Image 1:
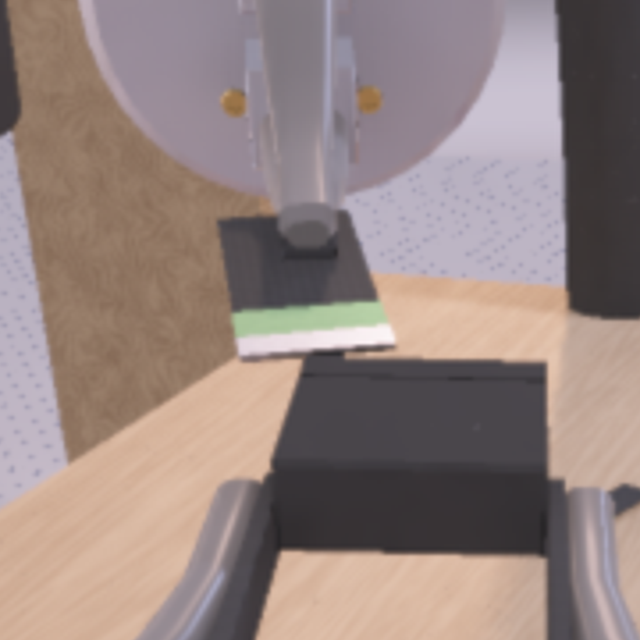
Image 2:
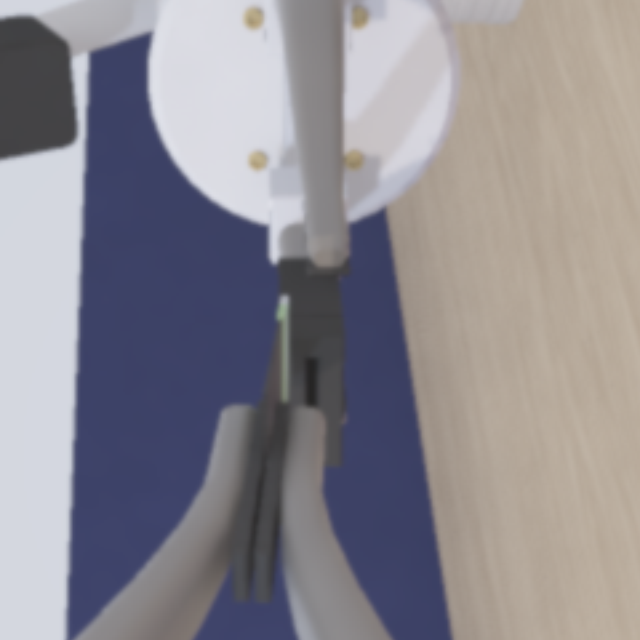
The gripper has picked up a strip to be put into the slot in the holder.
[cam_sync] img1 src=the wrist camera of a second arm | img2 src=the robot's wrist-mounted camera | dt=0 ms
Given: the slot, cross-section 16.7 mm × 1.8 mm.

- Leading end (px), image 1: [318, 352]
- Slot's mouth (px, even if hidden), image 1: [426, 399]
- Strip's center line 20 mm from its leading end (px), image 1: [297, 272]
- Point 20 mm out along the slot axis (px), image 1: [437, 326]
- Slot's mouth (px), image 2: [312, 405]
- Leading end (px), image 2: [285, 350]
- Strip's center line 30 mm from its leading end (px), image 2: [269, 435]
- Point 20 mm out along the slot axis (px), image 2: [318, 491]
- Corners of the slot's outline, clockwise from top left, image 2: [306, 358], [318, 357], [318, 449], [306, 449]
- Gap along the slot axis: 2.0 mm
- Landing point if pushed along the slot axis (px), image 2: [284, 342]
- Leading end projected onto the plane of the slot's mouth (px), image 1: [315, 360]
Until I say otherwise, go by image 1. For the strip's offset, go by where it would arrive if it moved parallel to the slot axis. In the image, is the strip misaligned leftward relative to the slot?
Yes
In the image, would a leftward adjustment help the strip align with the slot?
No
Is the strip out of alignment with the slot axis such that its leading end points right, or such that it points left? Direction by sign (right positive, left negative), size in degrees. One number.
+14
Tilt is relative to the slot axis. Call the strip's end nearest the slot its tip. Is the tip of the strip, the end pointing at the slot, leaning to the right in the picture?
Yes
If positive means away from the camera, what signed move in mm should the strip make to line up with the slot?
+1.4 mm
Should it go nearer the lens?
No
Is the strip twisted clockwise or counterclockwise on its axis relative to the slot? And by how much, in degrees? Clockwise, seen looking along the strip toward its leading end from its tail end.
Clockwise, 1°
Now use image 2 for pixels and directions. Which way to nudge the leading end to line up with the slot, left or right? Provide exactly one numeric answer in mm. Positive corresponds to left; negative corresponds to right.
-3.6
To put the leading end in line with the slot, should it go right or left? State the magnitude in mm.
Right, 3.6 mm
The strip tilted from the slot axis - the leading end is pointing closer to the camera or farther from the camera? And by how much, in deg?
Farther, 13°
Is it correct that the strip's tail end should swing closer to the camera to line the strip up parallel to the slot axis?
No
